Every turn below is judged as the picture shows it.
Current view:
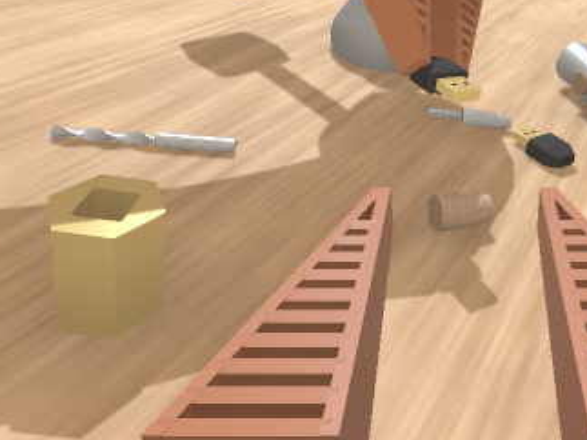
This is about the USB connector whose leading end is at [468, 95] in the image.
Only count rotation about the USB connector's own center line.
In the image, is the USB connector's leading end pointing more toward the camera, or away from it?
toward

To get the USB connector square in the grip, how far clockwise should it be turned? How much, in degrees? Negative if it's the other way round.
28.2

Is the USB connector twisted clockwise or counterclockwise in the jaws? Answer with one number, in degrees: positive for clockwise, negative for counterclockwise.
-28.2
